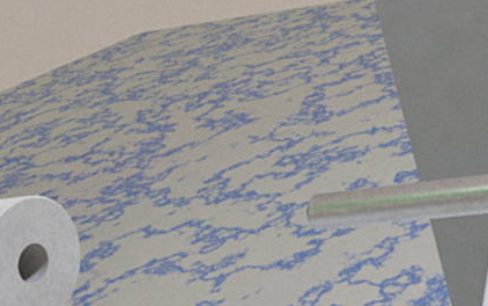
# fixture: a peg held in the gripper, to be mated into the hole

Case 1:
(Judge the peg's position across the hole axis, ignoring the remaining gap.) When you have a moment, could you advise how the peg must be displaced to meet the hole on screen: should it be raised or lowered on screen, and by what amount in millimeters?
Lowered, 3 mm

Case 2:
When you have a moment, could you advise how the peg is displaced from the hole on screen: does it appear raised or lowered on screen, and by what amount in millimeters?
Raised, 3 mm

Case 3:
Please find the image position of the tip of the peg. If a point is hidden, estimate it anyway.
(312, 212)

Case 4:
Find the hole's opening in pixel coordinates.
(33, 263)

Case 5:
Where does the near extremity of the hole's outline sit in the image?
(18, 265)

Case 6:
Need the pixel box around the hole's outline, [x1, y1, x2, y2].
[18, 243, 48, 283]

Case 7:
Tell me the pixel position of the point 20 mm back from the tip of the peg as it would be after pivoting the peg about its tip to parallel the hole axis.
(454, 197)
